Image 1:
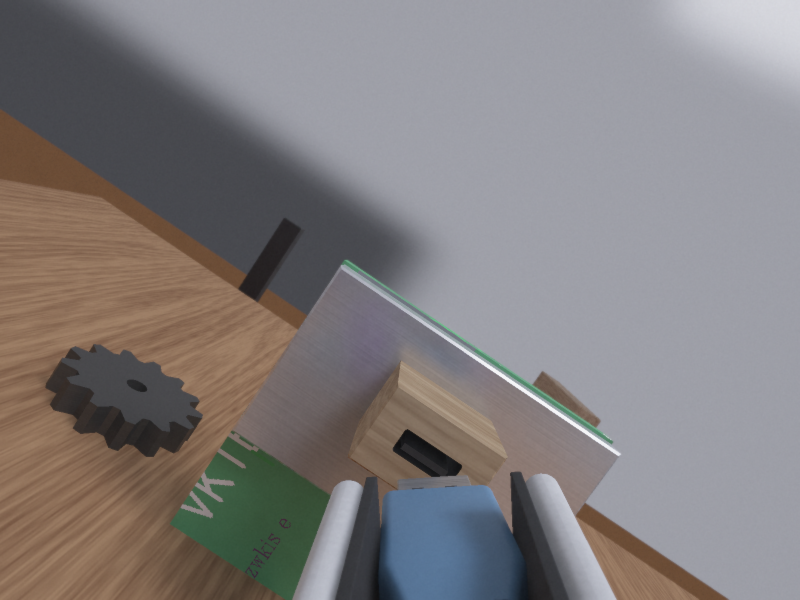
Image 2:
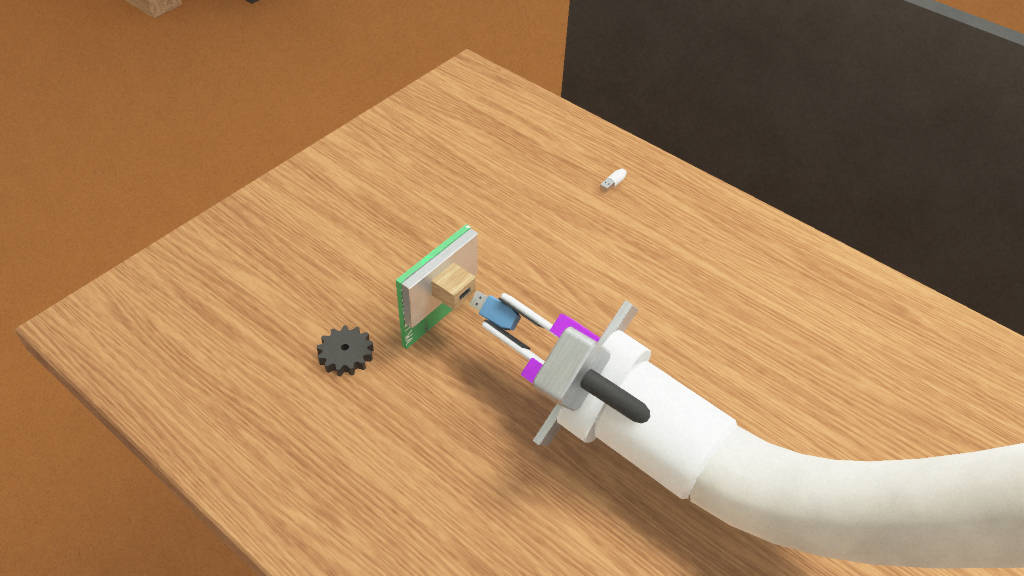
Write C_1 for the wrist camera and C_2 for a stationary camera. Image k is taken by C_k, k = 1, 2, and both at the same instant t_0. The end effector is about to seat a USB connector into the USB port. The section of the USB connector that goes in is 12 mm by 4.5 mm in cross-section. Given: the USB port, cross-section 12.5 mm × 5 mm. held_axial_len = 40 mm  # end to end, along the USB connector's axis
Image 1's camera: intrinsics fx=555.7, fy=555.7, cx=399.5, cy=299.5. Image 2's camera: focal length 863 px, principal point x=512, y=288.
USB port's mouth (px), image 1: x=427, y=458
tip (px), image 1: x=433, y=489
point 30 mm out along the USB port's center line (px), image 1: x=432, y=545
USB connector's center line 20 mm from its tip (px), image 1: x=443, y=544
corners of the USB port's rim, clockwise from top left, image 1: x=406, y=427, x=463, y=466, x=447, y=487, x=391, y=450
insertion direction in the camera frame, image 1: [0.03, -0.09, 1.00]
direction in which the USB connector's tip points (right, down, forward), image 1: [-0.01, -0.03, 1.00]
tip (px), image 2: x=474, y=298
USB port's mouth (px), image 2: x=465, y=293
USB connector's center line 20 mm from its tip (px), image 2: x=494, y=310
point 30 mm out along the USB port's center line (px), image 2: x=496, y=314
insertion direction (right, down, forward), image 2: [-0.77, -0.49, 0.40]
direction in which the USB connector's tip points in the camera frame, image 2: [-0.77, -0.45, 0.46]
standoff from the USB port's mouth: 6.7 mm
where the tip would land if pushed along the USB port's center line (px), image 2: x=467, y=293
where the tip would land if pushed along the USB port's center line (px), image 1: x=431, y=474
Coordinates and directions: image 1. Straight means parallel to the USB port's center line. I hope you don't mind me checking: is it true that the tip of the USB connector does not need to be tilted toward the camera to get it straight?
No
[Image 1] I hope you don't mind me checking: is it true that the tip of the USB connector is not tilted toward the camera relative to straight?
Yes
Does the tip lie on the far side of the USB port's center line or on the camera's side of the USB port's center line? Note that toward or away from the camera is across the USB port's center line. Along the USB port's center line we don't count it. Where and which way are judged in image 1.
far side
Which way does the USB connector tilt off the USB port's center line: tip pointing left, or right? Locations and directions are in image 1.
left
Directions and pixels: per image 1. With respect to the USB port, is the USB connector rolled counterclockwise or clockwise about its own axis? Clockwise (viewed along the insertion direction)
counterclockwise
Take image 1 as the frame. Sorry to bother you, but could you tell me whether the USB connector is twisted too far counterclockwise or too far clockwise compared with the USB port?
Counterclockwise
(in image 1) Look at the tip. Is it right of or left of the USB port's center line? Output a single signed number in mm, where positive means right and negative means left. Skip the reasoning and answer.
0.6
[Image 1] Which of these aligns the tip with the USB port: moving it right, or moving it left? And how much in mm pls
0.6 mm left
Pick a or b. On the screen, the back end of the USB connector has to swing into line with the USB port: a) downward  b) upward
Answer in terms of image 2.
a
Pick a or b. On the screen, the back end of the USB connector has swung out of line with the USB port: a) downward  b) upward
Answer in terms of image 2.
b
